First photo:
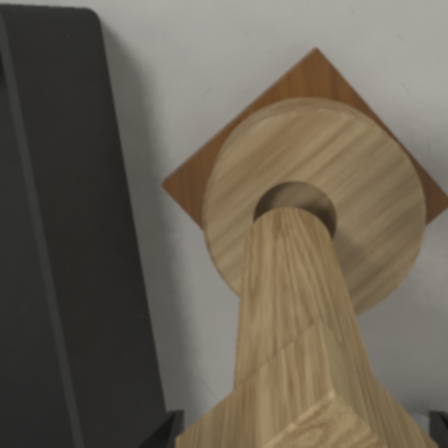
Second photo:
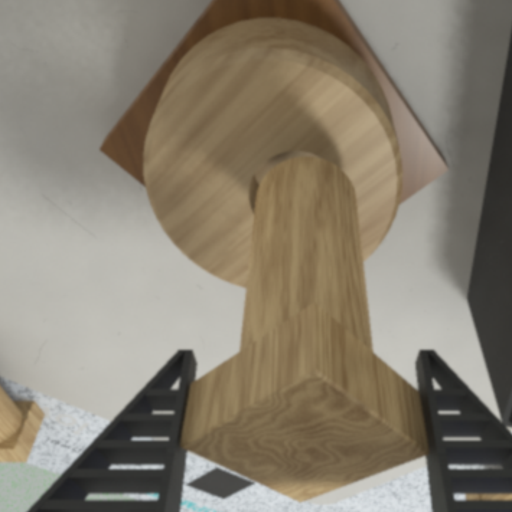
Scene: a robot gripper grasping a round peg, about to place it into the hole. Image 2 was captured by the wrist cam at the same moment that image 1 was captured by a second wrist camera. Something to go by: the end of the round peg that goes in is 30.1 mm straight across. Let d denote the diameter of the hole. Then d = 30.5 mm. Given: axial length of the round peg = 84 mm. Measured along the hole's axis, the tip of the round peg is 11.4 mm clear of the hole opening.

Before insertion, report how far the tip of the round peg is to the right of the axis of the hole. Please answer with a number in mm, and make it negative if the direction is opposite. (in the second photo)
3.0
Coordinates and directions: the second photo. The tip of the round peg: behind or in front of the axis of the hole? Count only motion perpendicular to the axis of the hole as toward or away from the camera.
in front
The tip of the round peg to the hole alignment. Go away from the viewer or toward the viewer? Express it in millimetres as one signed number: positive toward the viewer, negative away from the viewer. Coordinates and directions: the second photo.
-4.5
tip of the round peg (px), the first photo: (288, 250)
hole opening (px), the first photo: (294, 221)
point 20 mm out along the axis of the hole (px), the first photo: (299, 250)
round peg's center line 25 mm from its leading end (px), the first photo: (293, 296)
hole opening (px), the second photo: (296, 198)
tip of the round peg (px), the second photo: (306, 206)
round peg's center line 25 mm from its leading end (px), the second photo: (306, 259)
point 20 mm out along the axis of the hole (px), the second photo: (295, 236)
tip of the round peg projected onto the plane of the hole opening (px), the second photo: (306, 185)
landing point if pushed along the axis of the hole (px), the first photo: (286, 233)
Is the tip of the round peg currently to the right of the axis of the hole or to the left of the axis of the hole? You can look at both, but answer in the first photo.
left
